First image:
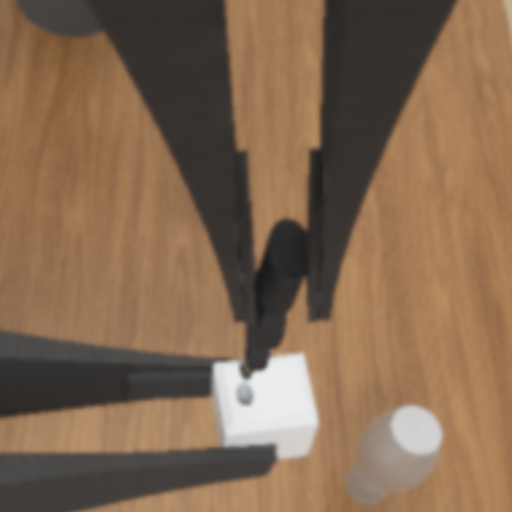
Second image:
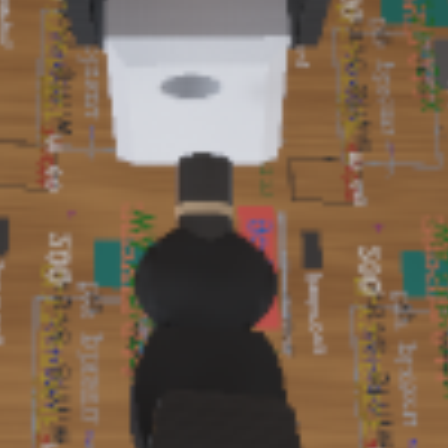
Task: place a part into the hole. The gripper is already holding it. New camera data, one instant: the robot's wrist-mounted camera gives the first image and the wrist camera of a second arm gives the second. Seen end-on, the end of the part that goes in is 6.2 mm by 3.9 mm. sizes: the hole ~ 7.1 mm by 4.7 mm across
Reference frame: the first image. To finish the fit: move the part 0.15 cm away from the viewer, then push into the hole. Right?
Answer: Not yet. That move goes the wrong way. Tilt the part's back end 6 degrees to the left, pivoting on its leading end. Turn it 9 degrees anticlockwise, as seen from its back end. Shift the part 0.15 cm toward the viewer. Then slide it straight in.
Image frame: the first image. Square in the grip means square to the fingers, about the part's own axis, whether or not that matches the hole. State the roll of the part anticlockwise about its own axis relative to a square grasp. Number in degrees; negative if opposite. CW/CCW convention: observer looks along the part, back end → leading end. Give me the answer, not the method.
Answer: 0
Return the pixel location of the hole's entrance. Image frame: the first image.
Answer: x=244, y=394
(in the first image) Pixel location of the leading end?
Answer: x=246, y=370
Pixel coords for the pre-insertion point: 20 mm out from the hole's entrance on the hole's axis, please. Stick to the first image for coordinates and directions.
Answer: x=249, y=357
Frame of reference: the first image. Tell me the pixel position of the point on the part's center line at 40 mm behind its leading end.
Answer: x=279, y=275
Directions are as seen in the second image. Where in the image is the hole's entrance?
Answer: x=191, y=88
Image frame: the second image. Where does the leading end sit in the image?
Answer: x=205, y=160
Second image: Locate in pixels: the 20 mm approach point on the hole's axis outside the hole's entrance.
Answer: x=191, y=236
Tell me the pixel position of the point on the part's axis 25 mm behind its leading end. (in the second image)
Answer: x=206, y=372
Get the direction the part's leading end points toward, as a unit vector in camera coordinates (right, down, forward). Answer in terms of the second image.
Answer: [0.00, -0.93, 0.38]
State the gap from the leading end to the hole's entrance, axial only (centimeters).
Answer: 1.01 cm
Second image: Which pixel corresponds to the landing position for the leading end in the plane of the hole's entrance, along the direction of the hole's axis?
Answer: x=205, y=88
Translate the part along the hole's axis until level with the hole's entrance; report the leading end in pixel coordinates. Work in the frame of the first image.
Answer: x=244, y=388
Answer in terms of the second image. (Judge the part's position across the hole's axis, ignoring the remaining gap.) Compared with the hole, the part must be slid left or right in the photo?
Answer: Left
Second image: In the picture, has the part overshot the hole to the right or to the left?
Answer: It has overshot to the right.
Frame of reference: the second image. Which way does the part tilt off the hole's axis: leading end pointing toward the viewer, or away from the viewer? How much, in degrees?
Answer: toward, 7 degrees
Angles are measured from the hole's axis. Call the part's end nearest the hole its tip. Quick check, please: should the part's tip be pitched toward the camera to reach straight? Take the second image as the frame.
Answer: No
